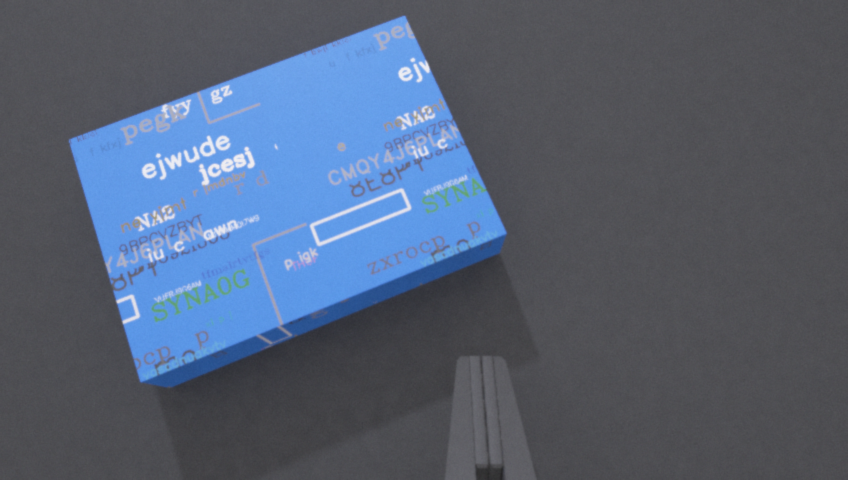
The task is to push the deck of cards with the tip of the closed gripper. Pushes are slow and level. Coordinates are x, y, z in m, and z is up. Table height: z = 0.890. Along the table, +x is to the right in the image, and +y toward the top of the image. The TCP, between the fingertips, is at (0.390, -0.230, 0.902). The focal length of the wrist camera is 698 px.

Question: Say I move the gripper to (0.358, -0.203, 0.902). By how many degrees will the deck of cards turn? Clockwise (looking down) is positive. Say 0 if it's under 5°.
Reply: 0

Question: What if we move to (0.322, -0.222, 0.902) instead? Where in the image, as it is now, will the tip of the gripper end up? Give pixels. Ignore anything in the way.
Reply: (172, 327)

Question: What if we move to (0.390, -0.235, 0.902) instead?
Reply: (480, 386)

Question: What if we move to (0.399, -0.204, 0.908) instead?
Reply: (523, 238)

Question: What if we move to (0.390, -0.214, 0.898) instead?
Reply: (477, 295)
